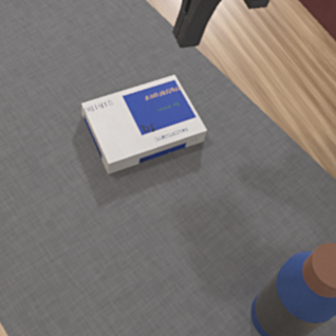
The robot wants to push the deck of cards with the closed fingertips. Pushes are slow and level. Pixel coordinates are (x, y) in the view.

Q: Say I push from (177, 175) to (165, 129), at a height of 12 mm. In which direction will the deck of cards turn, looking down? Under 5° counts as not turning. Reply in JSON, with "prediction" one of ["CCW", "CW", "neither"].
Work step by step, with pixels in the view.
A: In the view, it goes mostly up.
The center of mass is at (142, 122).
The push's line passes right of the center of mass.
Pushing up, right of the center of mass, turns it counterclockwise.
Answer: {"prediction": "CCW"}
